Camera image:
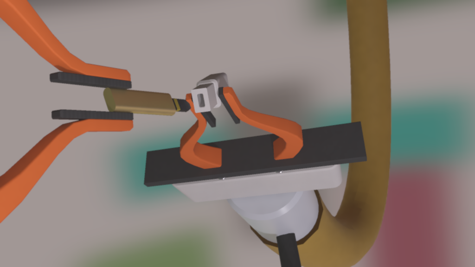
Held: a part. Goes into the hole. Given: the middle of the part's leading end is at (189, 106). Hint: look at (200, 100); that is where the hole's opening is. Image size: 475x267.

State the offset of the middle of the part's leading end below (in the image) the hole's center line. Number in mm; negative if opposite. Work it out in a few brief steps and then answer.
Tip at (189, 106), hole at (200, 100)
Gap along the axis ≈ 5.3 mm
Pushed straight in, it lands at (193, 103)
Its miss has a component of 3.2 px down in the image
Scale that way ≈ 2.41 px/mm
Offset = 3.2 / 2.41 = 1.3 mm
Answer: +1.3
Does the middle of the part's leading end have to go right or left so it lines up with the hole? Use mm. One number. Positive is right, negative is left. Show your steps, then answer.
Tip at (189, 106), hole at (200, 100)
Gap along the axis ≈ 5.3 mm
Pushed straight in, it lands at (193, 103)
Its miss has a component of 7.9 px left
Scale that way ≈ 2.38 px/mm
Offset = 7.9 / 2.38 = 3.3 mm
Answer: +3.3
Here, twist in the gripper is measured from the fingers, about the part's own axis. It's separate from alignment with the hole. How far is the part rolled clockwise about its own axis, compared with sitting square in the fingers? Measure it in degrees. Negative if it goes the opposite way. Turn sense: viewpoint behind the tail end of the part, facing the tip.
-21
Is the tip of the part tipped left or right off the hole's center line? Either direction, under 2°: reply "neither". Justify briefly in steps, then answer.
Tip at (189, 106)
30 mm back along its center line: (134, 101)
If it were straight, that would be at (165, 124)
The difference has a component of 32.5 px left
At about 2.88 px/mm, that's 32.5 / 2.88 = 11.3 mm
Its tail end leans asin(11.3 / 30) = 22° that way, so its tip points right
Answer: right
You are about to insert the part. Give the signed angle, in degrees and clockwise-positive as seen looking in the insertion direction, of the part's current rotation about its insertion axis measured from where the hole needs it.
-21°
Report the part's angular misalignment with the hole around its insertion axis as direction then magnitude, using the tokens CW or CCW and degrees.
CCW 21
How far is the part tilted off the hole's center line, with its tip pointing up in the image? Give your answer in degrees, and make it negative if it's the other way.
-13
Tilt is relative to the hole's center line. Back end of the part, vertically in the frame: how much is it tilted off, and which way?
13°, up
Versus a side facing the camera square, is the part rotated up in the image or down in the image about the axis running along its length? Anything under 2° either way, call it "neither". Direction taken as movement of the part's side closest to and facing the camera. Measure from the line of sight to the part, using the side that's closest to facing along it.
up
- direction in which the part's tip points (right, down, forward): [0.51, -0.01, 0.86]
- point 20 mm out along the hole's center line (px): (187, 111)
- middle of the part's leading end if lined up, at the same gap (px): (197, 103)
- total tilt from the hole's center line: 26°
